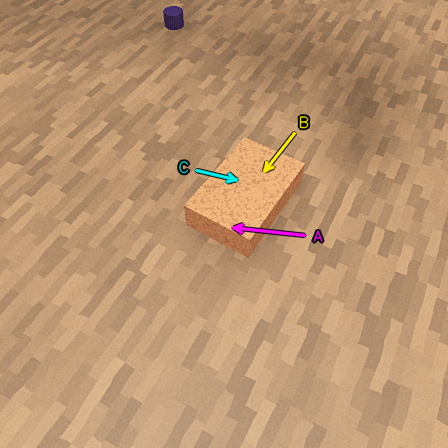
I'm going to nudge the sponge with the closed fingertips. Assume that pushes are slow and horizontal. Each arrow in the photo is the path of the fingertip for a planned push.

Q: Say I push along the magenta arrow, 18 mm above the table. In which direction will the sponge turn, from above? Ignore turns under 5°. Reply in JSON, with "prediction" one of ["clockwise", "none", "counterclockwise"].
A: {"prediction": "clockwise"}

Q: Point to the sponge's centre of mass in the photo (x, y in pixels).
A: [246, 193]
